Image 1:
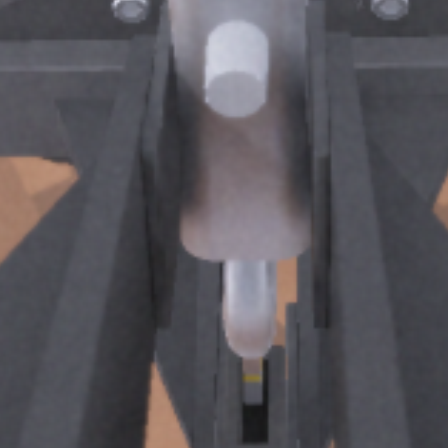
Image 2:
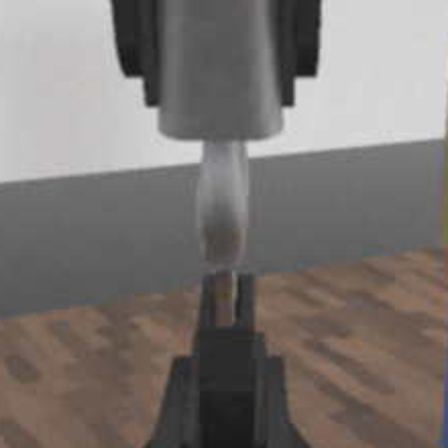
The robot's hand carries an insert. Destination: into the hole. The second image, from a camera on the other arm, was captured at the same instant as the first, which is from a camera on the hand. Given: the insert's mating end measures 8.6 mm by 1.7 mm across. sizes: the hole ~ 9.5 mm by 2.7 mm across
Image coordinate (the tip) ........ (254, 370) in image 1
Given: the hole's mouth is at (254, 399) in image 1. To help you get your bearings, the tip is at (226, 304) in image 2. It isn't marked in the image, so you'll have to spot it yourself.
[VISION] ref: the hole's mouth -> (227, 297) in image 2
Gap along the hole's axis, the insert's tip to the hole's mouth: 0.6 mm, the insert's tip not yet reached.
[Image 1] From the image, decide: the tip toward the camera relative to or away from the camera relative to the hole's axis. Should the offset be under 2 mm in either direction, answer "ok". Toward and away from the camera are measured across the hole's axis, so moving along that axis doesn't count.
Away
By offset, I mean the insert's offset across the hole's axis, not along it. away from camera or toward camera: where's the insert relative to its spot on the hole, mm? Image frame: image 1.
away from camera, 2.9 mm
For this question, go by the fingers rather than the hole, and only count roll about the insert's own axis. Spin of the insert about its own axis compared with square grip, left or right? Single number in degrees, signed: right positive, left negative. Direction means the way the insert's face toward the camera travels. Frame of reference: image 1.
0
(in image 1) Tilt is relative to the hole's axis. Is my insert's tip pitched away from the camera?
No.
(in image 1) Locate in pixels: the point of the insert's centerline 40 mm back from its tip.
(241, 48)
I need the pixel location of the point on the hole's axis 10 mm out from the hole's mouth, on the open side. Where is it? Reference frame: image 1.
(251, 339)
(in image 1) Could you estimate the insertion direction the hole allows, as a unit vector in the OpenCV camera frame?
[0.02, 0.73, 0.68]
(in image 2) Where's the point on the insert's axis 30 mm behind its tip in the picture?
(219, 28)
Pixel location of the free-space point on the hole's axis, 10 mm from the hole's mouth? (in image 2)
(225, 213)
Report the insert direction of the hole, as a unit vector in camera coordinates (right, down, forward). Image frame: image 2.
[0.00, 0.88, 0.48]
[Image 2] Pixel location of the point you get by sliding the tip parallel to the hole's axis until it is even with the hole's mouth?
(226, 309)
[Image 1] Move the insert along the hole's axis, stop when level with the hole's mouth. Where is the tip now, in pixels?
(254, 373)
